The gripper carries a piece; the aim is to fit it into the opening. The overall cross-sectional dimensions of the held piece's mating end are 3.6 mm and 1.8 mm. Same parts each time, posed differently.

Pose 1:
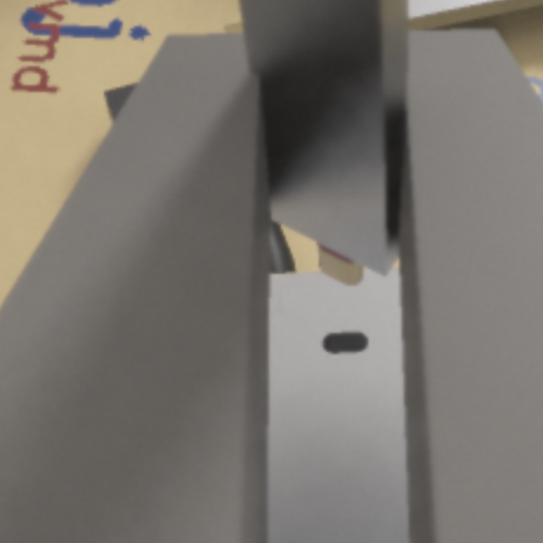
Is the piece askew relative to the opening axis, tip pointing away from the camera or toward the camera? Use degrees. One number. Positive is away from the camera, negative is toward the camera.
6
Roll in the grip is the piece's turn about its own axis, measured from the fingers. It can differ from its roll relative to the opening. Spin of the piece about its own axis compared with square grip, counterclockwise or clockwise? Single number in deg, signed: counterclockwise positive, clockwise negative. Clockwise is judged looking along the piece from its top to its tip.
-31
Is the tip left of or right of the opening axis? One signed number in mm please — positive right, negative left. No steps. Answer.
-0.3
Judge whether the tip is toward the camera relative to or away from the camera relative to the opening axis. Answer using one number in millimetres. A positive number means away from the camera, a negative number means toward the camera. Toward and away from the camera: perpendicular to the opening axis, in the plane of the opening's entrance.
-1.1
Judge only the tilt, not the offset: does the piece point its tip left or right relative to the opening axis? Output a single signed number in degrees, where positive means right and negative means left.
2
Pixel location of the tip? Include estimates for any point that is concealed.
(341,271)
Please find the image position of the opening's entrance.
(345,342)
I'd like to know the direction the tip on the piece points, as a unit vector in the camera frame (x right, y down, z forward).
[0.05, 0.48, 0.87]

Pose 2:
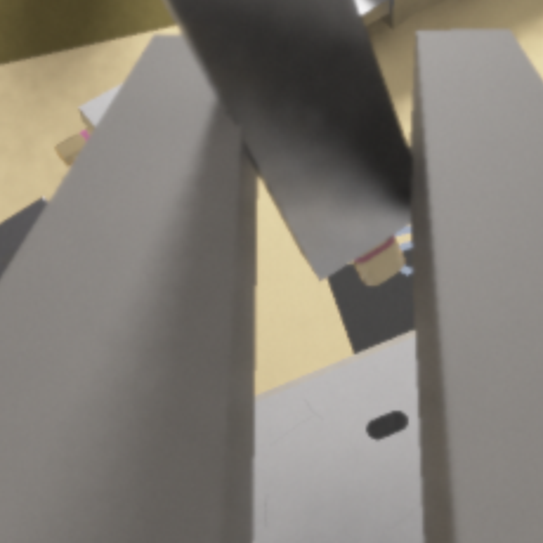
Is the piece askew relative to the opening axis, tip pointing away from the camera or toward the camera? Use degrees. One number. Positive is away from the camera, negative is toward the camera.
6
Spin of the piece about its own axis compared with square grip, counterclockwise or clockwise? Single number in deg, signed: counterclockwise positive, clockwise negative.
29
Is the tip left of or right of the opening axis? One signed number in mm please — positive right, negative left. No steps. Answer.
-0.8
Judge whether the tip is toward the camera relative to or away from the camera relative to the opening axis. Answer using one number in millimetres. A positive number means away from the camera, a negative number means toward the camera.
2.4
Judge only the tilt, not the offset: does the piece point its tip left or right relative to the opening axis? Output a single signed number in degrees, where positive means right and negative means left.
13
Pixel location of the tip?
(383,269)
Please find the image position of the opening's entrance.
(387,425)
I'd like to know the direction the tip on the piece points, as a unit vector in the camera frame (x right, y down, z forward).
[0.25, 0.48, 0.84]

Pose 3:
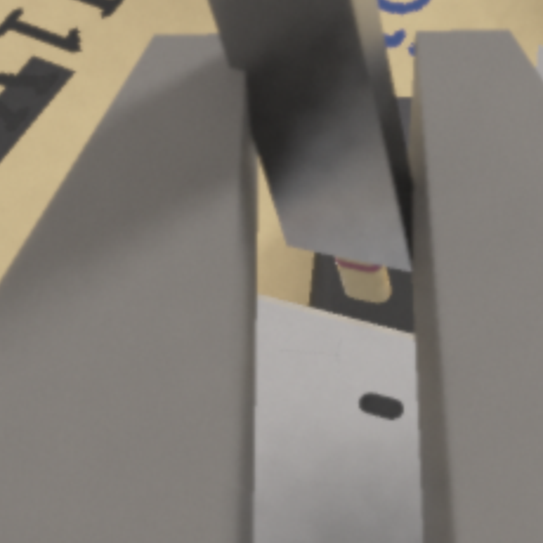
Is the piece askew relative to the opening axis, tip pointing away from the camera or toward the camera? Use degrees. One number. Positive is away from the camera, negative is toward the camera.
-2
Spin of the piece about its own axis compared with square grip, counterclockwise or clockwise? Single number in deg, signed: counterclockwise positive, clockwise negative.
-22
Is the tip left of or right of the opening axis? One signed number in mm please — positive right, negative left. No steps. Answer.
-0.4
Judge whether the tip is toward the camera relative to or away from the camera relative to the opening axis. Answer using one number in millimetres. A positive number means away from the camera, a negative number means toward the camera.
1.1
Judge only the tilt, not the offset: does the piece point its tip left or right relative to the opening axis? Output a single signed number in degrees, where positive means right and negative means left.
6
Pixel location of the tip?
(367,291)
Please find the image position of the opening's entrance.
(381,406)
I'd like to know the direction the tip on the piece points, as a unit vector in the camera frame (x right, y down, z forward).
[0.18, 0.61, 0.78]

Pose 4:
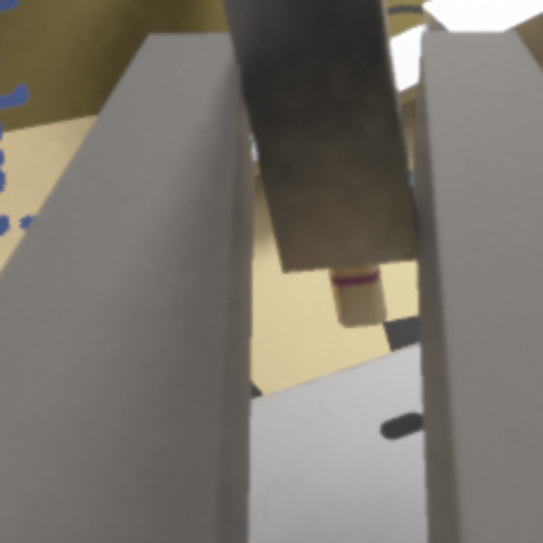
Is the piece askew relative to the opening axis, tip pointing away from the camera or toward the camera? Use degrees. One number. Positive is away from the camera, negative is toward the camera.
-11
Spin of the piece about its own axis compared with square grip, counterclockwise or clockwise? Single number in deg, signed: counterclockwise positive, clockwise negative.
-3
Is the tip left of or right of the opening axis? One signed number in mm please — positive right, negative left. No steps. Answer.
-2.5
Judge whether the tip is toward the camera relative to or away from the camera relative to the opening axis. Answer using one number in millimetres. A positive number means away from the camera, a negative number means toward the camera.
-1.1
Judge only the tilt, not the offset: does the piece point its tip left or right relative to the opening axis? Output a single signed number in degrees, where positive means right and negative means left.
5
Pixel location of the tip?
(363,319)
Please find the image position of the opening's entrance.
(402,425)
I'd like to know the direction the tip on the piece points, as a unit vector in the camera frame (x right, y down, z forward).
[0.15, 0.79, 0.59]

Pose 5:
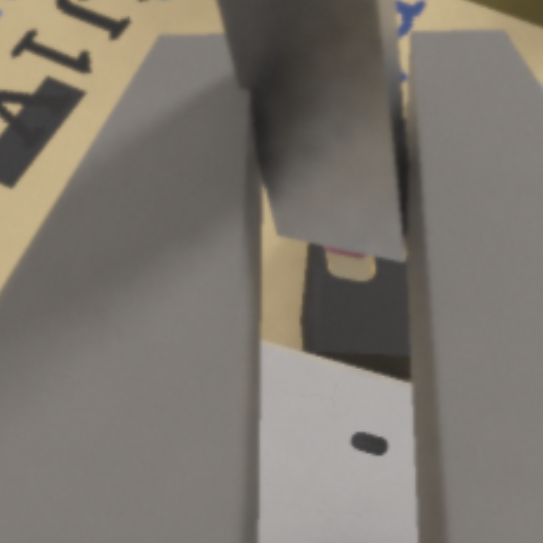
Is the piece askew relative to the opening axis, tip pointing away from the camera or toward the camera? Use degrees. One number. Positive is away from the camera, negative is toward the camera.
4
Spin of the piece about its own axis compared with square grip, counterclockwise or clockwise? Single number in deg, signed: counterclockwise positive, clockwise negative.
-16
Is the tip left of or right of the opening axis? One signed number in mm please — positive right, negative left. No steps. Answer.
-0.8
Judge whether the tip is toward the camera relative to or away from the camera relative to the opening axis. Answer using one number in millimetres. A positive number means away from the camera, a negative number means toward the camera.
-2.8
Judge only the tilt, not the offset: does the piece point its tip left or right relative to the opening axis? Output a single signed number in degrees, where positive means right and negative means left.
3
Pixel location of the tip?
(351,268)
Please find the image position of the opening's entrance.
(369,443)
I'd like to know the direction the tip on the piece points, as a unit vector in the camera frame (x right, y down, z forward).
[0.10, 0.47, 0.88]
